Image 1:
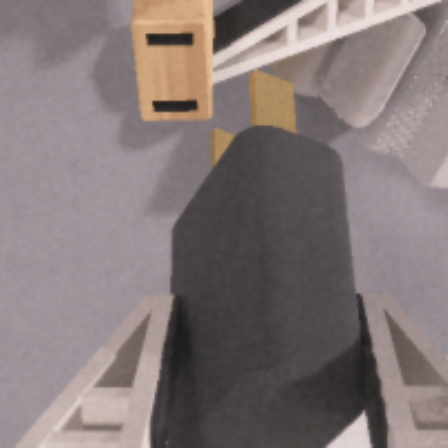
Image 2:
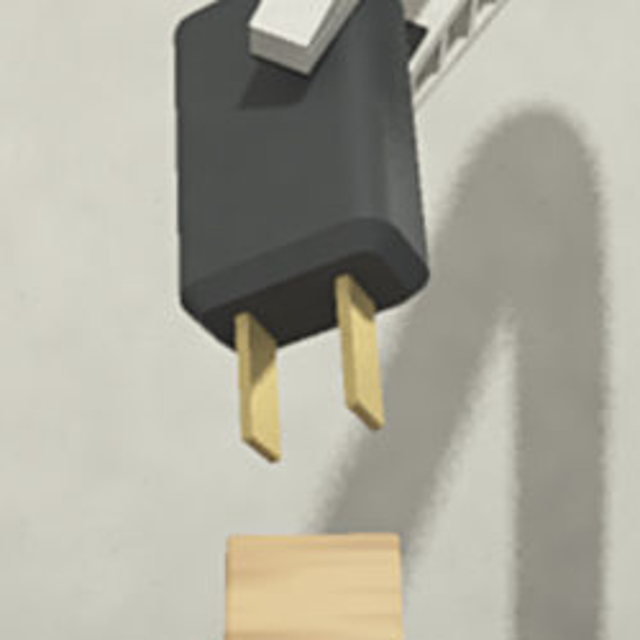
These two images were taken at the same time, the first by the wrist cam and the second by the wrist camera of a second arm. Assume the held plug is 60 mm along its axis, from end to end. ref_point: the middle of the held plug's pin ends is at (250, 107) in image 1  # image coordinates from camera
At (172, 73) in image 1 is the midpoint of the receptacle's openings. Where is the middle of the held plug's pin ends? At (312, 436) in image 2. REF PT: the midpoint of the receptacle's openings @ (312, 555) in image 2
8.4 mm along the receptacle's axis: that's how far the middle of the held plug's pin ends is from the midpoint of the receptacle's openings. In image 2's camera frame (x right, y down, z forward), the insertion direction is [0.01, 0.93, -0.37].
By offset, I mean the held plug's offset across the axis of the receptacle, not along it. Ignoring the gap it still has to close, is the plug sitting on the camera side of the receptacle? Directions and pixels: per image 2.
Yes
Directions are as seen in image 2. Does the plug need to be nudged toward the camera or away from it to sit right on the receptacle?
Away from it
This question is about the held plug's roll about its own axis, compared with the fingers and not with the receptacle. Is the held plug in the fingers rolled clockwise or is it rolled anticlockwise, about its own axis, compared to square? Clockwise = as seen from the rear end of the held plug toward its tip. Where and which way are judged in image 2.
Clockwise
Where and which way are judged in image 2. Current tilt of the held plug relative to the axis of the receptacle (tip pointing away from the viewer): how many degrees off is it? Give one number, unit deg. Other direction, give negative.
1
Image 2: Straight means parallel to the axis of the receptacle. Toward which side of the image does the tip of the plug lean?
Right
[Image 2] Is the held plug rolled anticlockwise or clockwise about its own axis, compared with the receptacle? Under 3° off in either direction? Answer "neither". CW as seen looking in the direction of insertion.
Clockwise
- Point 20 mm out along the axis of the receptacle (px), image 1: (167, 162)
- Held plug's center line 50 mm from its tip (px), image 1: (261, 386)
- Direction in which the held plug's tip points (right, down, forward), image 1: [-0.02, -0.79, 0.61]
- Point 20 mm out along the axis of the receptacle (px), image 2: (311, 404)
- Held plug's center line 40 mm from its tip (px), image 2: (294, 139)
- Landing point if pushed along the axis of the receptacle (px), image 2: (312, 505)
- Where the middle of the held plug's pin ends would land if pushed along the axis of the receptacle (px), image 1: (250, 72)
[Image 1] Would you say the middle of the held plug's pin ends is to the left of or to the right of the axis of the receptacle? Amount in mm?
Right, 12 mm
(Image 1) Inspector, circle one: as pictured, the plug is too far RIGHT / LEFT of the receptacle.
Right
